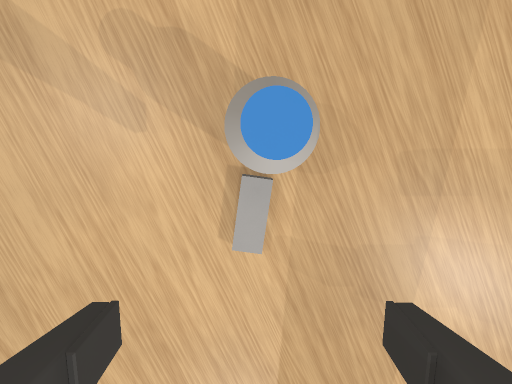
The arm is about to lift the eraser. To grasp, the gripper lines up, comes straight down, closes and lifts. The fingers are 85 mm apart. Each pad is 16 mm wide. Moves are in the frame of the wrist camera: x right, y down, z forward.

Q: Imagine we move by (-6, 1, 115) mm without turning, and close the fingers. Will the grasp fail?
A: No
